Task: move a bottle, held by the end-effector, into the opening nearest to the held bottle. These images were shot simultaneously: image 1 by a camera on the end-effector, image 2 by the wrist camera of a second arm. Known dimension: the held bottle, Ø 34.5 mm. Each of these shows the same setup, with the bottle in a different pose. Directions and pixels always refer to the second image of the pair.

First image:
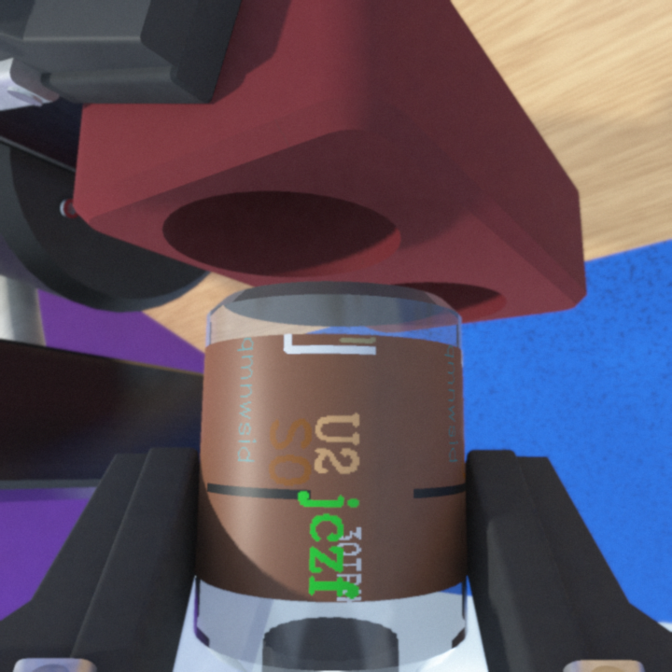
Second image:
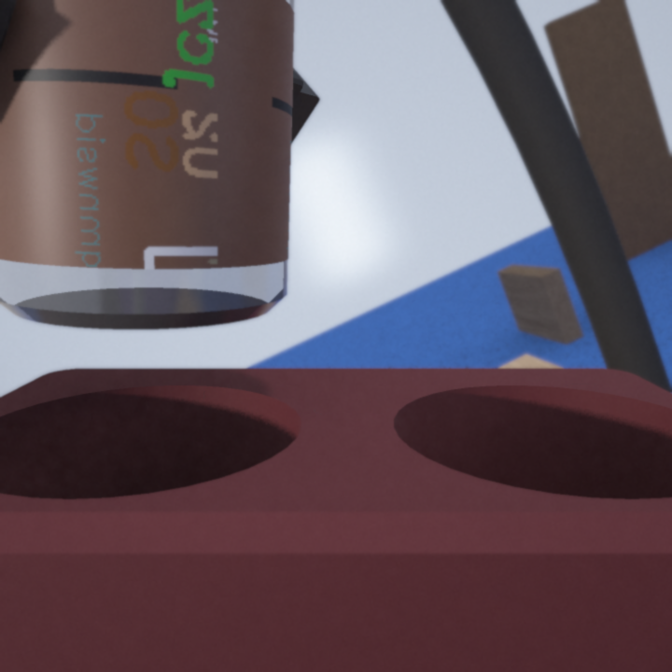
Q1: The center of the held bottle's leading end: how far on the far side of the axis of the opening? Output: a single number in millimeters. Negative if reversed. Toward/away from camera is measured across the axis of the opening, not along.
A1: 10.7

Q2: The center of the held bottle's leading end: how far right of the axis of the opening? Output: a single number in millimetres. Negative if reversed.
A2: 1.9

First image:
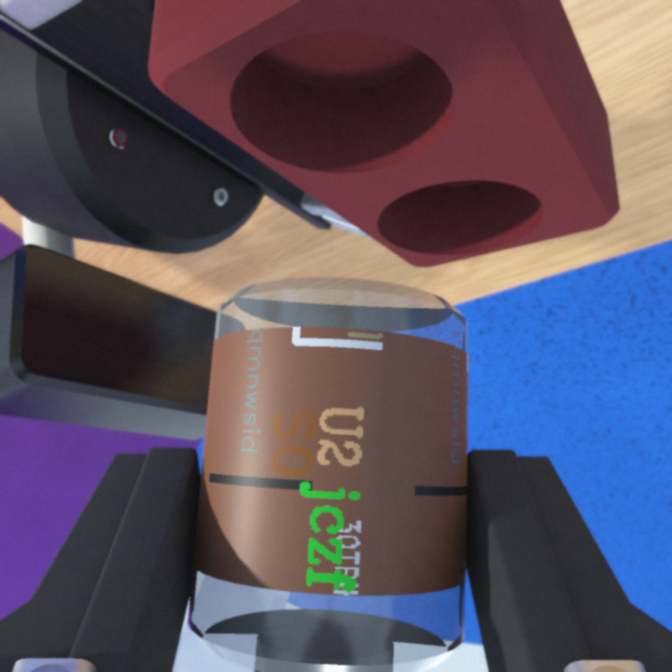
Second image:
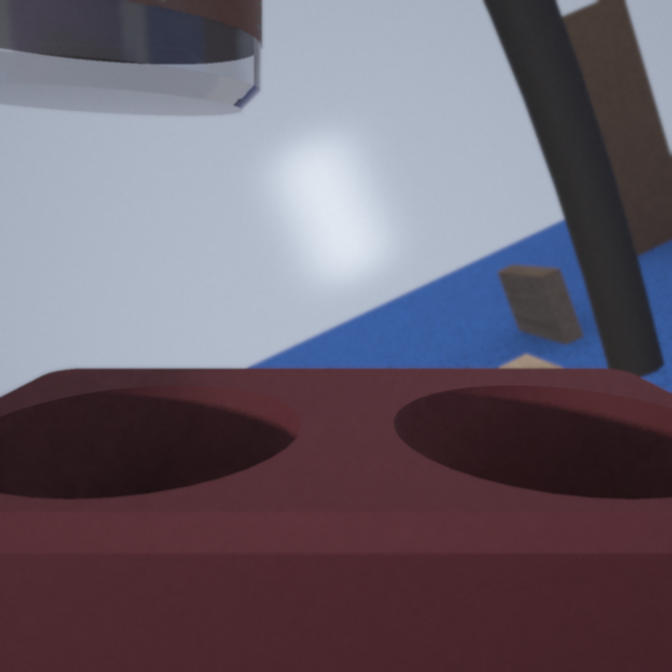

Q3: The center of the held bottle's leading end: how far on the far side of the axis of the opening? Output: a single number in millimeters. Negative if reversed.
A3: 3.5

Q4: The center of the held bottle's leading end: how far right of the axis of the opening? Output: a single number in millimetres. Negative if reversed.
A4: -2.3
